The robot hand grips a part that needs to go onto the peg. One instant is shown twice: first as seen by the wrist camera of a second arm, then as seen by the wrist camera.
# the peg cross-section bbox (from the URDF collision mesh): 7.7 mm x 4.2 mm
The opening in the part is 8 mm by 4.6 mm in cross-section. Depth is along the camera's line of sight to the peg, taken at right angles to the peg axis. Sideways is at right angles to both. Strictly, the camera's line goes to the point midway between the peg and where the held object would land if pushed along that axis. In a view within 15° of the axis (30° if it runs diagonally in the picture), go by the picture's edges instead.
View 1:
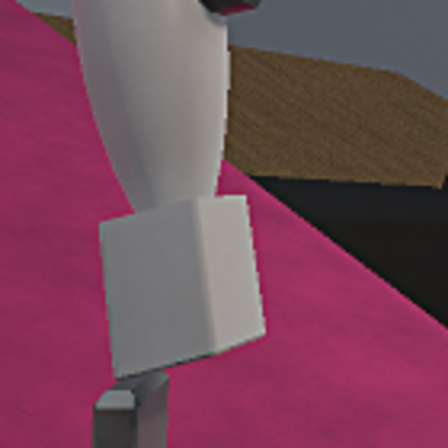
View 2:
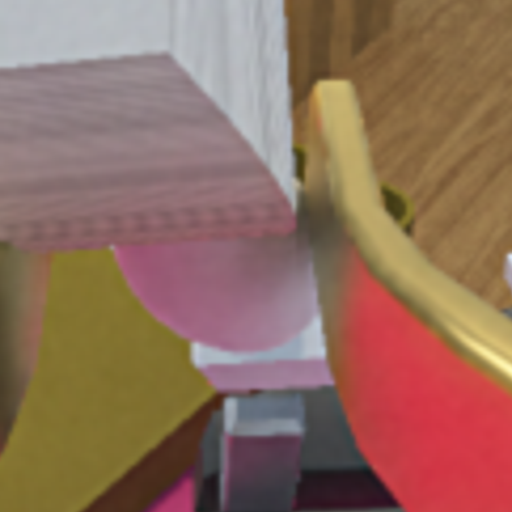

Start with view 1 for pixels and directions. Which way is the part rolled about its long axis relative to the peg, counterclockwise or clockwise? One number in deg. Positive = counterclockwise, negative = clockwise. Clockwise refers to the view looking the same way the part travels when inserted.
-3

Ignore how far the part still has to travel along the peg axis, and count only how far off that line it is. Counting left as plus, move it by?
5.0 mm

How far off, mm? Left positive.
-5.0 mm

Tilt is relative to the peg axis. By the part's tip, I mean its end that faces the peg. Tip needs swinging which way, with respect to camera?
Away from the camera.

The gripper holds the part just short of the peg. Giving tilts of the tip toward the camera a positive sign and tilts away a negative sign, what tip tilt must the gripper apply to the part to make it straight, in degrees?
-16°

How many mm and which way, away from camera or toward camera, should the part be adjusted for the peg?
3.4 mm away from the camera.

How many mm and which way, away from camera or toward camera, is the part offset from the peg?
3.4 mm toward the camera.

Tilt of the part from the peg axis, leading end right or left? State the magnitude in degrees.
Right, 9 degrees

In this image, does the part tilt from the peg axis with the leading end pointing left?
No

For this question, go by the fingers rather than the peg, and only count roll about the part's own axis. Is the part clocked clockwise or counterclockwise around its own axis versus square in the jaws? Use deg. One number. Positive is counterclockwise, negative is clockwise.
1

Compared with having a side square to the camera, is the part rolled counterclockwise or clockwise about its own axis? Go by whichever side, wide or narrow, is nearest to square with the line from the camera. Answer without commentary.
Clockwise
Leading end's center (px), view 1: (194, 358)
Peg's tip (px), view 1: (133, 378)
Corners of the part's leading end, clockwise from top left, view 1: (111, 383), (174, 360), (267, 335), (216, 355)
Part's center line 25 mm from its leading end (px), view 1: (159, 78)
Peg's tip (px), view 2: (265, 409)
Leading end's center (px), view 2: (276, 342)
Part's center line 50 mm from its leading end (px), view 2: (183, 177)
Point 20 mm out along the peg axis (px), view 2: (276, 308)
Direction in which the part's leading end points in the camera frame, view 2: [0.18, 0.41, 0.89]
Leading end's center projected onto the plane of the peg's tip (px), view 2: (275, 353)
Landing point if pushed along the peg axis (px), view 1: (193, 384)

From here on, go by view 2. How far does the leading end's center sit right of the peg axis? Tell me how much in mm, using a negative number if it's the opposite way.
0.4
